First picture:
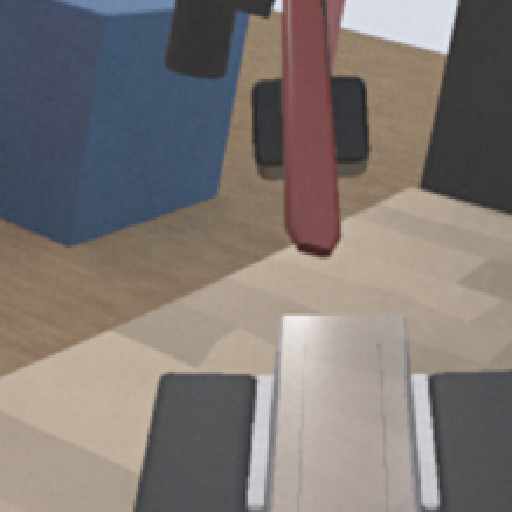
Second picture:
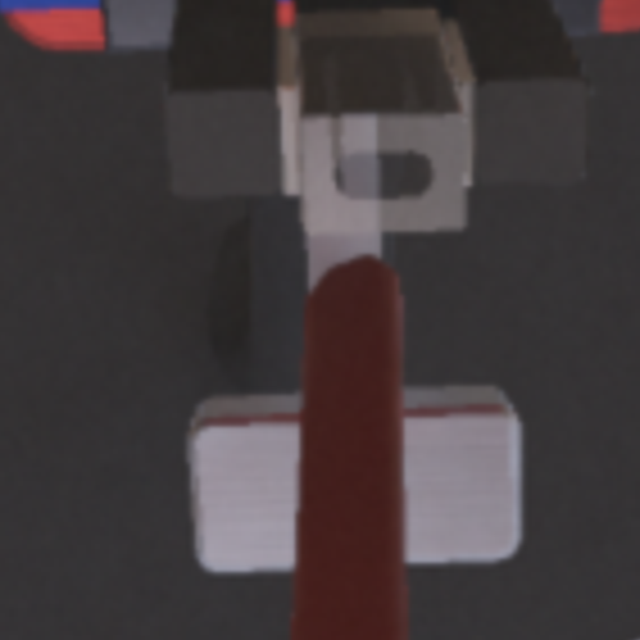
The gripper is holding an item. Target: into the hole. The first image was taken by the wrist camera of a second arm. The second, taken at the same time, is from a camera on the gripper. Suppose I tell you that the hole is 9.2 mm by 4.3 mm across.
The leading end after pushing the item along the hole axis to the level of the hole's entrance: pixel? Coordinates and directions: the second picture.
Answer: x=343, y=184

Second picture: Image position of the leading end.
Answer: x=352, y=270

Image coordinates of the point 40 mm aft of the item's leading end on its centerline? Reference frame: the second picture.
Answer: x=349, y=551

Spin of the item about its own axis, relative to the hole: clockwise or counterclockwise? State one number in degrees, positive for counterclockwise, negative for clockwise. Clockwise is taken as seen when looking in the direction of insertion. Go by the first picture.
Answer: +20

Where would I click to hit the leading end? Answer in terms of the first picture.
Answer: x=314, y=250

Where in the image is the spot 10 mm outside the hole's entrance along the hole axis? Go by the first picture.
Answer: x=342, y=302

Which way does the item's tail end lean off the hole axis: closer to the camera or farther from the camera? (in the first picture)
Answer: closer

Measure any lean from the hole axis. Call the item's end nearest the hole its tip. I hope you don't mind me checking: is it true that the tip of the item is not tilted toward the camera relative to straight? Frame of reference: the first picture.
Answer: Yes

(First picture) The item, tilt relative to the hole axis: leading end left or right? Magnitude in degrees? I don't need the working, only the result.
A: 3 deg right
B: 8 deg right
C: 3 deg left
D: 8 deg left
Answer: A

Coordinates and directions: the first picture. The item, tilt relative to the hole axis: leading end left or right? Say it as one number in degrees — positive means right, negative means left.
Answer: +3

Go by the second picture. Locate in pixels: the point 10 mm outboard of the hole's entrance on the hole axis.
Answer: x=389, y=213

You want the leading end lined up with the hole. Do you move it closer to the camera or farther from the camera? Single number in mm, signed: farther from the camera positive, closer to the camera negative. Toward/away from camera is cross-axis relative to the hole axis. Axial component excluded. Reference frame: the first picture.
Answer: +1

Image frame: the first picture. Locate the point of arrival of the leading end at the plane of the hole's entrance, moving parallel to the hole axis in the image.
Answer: x=311, y=345

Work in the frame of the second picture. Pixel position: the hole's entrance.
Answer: x=383, y=175

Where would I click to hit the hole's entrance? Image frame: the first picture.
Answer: x=342, y=349

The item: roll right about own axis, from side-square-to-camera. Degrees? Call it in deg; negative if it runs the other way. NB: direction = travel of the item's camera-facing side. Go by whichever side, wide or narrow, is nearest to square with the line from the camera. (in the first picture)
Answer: +22

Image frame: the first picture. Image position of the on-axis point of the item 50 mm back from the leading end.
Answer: x=304, y=61
